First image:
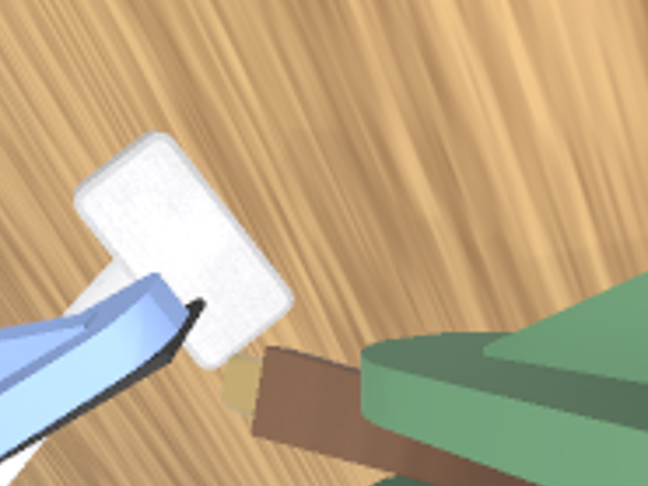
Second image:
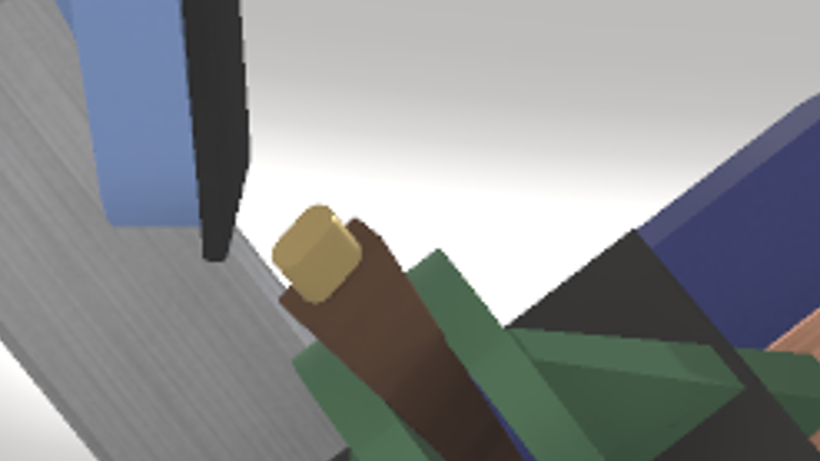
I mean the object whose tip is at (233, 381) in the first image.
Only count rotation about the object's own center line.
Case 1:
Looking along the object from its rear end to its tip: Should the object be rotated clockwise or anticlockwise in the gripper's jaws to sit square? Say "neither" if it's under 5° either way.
Anticlockwise
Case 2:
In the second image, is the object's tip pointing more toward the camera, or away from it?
Toward
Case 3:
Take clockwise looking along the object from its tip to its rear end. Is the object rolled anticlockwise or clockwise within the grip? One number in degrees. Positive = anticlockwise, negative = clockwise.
12
